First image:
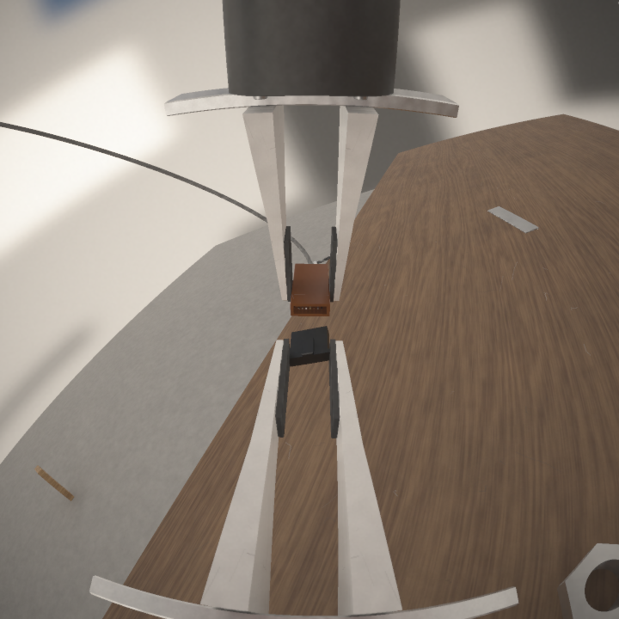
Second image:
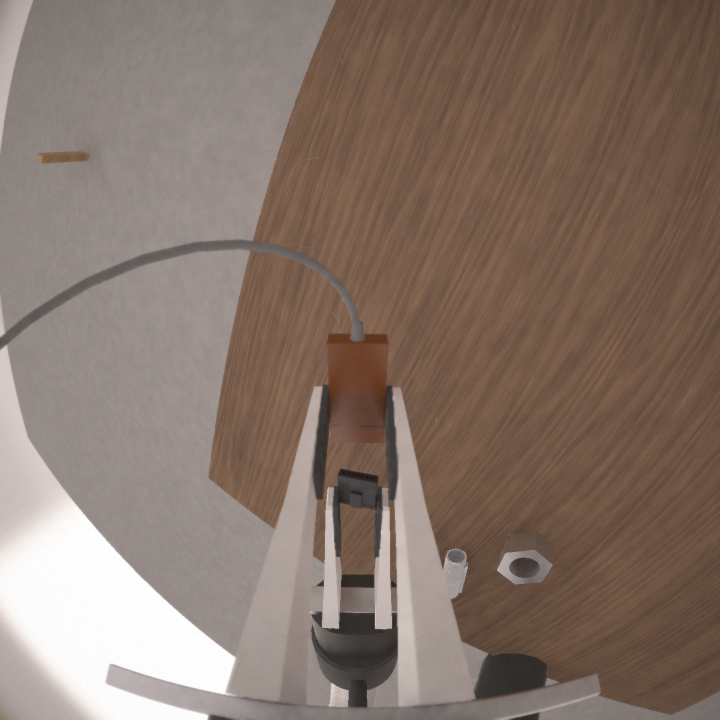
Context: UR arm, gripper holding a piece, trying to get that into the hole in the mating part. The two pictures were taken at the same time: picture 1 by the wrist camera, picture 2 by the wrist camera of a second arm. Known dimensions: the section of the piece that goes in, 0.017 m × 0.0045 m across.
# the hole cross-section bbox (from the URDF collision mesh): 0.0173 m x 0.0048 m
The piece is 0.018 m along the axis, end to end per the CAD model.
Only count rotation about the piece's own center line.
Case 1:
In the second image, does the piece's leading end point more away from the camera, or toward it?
Toward
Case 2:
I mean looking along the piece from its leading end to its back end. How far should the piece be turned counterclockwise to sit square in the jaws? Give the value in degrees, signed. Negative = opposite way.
+14
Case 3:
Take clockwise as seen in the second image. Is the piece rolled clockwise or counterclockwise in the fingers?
Clockwise
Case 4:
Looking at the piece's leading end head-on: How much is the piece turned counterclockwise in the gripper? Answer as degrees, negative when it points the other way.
-14
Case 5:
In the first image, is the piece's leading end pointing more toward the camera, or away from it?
Away
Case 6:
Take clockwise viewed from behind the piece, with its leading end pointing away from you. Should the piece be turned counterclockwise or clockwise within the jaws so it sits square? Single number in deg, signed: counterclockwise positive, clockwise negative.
-14
